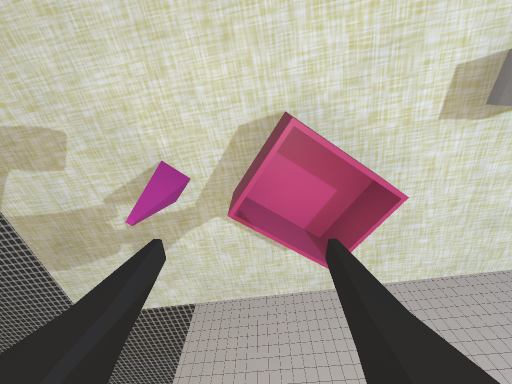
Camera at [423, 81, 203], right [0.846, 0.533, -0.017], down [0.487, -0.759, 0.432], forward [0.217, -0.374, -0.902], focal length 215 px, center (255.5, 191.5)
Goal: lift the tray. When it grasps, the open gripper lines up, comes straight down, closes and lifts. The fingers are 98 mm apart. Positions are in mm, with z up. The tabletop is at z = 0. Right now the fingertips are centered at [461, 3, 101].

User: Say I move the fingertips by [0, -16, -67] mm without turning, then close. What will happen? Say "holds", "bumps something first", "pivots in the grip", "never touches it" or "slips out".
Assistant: holds
